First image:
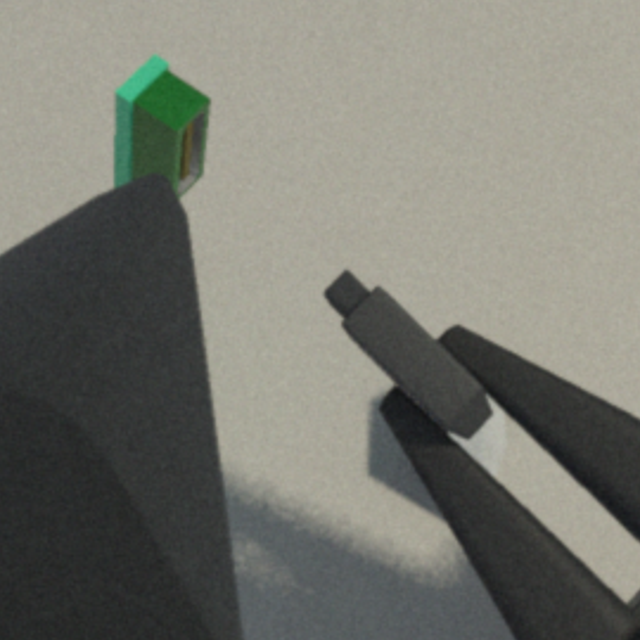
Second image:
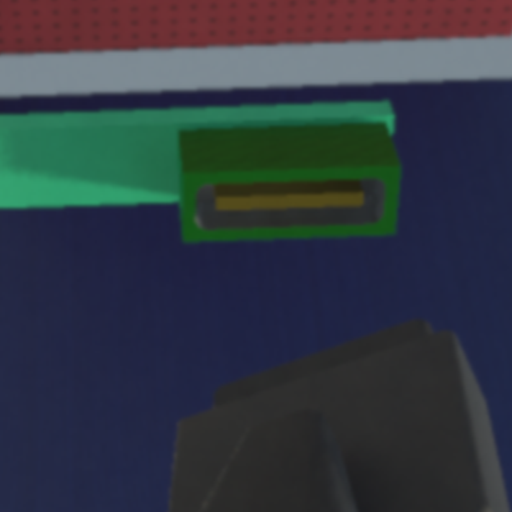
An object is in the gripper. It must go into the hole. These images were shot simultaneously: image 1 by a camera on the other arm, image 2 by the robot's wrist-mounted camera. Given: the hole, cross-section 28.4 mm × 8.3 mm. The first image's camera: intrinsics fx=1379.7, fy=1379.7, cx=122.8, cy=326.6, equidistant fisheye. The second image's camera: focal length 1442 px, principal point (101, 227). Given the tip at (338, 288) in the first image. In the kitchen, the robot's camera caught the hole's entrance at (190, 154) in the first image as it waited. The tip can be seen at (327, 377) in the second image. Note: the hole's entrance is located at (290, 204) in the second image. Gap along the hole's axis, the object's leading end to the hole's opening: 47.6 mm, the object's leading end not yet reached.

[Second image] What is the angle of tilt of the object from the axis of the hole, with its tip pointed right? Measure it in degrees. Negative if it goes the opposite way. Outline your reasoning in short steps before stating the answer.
Tip at (327, 377)
10 mm back along its center line: (329, 424)
If it were straight, that would be at (338, 432)
The difference has a component of 7.5 px left
At about 8.75 px/mm, that's 7.5 / 8.75 = 0.9 mm
Its rear end leans asin(0.9 / 10) = 5° that way, so its tip points right
So: +5

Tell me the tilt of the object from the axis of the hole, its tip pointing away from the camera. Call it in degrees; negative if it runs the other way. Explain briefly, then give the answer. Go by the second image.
If it were straight, the object would be seen about 41° from end-on
It's seen about 33° from end-on
Its rear end leans 41 - 33 = 8° toward the camera, so its tip points away from the camera
So: +8

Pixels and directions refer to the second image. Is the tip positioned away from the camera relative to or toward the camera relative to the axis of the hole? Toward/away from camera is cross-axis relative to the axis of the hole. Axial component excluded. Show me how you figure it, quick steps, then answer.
The second image: tip at (327, 377), hole at (290, 204)
The first image: tip at (338, 288), hole at (190, 154)
Let g be the gap along the axis, d the offset away from the second image's camera, and s the offset to the right in the second image
s ≈ 0.1 mm
In the second image it looks 21.4 mm out along the axis: 0.56 g + 0.83 d = 21.4
In the first image it looks 44.6 mm out along the axis: 0.95 g + 0.09 d - 0.3 s = 44.6
Solving: g = 47.6 mm, d = -6.3 mm
So: Toward

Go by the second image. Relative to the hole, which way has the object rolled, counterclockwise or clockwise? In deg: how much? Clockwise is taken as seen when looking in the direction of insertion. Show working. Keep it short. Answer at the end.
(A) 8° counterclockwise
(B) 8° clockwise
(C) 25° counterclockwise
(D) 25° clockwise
Across its tip, its midline runs from (222, 412) to (437, 339)
Matched to the hole, that would run from (212, 373) to (444, 380)
So it's rolled about 25° counterclockwise
So: C
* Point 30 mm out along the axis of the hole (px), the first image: (292, 224)
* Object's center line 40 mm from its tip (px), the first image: (464, 411)
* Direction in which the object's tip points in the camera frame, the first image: [-0.68, -0.69, 0.22]
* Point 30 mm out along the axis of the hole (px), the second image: (315, 326)
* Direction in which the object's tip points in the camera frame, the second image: [0.11, -0.46, 0.88]
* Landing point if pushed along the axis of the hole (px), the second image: (284, 170)
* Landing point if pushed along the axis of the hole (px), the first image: (174, 173)

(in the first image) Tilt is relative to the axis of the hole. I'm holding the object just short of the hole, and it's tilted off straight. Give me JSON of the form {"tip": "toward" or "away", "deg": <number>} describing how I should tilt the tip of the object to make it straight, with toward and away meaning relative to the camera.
{"tip": "away", "deg": 2}

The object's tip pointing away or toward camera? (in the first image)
toward
